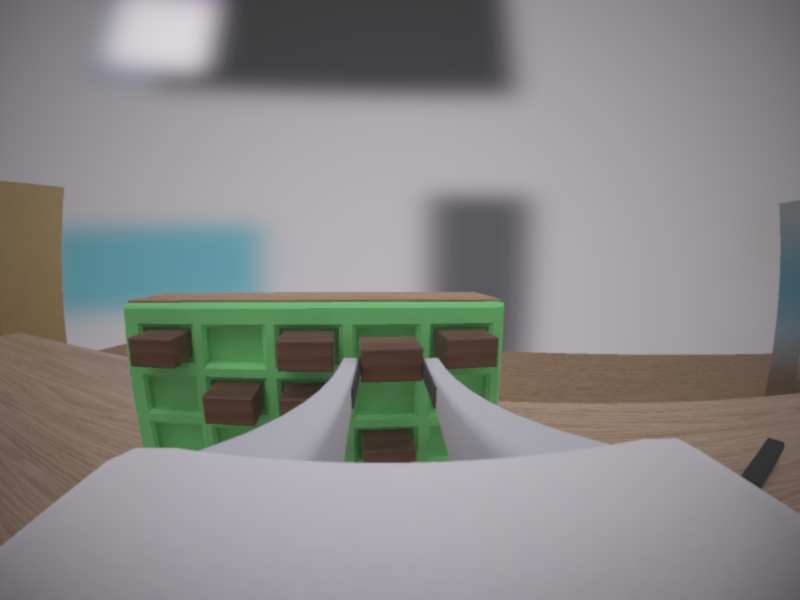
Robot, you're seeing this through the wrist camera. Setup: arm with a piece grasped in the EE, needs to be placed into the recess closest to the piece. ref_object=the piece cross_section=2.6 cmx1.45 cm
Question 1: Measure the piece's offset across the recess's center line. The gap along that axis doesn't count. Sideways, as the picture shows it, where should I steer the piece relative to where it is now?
Further right
